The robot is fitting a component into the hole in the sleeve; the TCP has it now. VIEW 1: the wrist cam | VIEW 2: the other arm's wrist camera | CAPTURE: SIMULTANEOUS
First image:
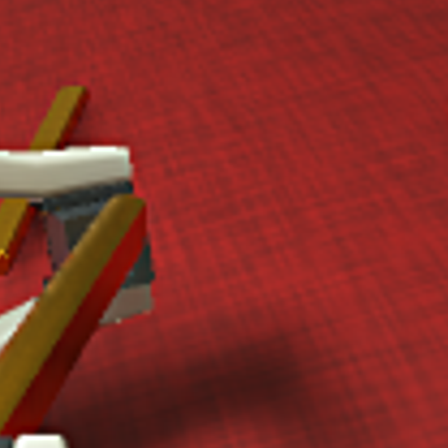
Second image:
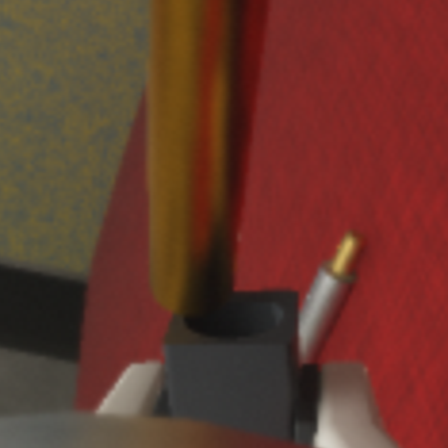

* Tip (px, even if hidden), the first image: (130, 220)
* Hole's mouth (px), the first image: (110, 251)
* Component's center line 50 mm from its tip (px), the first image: (38, 362)
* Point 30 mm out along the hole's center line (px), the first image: (159, 285)
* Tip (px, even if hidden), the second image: (192, 282)
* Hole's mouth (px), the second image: (233, 315)
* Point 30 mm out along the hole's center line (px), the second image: (219, 57)
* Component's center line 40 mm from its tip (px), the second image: (208, 20)
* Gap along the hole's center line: 2.6 mm
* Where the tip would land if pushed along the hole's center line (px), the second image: (194, 302)
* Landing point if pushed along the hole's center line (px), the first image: (126, 218)

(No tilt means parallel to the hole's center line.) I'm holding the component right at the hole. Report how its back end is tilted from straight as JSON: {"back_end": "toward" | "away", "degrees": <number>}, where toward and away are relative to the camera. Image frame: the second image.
{"back_end": "toward", "degrees": 32}

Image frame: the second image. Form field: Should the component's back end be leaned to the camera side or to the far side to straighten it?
The back end should be leaned 32° to the far side.

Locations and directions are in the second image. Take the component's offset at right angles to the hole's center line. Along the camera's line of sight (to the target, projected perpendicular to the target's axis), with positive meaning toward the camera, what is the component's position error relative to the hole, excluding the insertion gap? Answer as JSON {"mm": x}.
{"mm": -4.5}

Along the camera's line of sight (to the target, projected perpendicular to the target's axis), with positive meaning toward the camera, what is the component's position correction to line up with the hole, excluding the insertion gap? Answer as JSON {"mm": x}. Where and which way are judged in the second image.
{"mm": 4.5}

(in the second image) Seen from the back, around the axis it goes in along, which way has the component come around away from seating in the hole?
Clockwise

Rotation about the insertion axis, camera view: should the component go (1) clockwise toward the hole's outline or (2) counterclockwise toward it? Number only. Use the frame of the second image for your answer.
2

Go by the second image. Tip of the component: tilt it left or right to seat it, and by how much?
Right by 5°

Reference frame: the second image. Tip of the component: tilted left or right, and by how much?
Left by 5°
